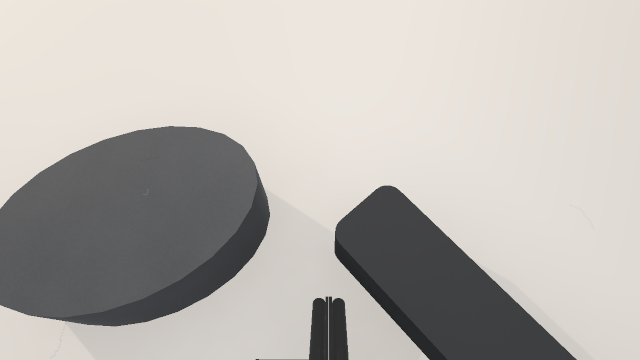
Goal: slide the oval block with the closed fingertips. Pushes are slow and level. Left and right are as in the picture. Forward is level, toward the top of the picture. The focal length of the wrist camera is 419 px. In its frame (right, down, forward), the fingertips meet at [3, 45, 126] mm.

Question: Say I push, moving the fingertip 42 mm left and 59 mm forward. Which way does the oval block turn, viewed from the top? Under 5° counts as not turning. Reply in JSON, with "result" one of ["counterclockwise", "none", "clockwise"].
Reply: {"result": "counterclockwise"}
